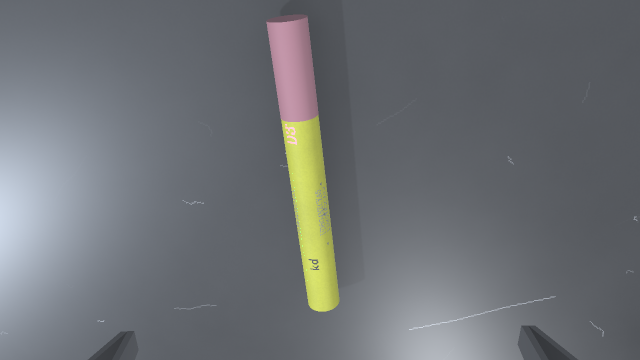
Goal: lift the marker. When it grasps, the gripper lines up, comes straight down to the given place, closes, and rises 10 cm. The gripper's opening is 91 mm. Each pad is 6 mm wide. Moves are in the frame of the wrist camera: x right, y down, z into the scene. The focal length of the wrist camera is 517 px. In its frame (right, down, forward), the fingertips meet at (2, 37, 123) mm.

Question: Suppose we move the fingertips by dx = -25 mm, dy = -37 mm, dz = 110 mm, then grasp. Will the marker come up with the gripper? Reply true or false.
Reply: true

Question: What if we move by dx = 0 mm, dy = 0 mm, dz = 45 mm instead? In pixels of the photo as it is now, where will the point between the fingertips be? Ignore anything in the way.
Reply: (325, 295)

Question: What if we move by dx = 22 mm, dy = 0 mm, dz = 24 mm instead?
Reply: (405, 312)

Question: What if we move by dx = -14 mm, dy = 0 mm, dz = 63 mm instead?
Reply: (286, 284)

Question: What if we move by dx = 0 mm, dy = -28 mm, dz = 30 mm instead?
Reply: (325, 212)

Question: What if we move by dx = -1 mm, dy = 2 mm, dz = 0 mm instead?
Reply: (322, 345)

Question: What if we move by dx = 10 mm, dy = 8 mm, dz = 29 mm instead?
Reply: (361, 336)
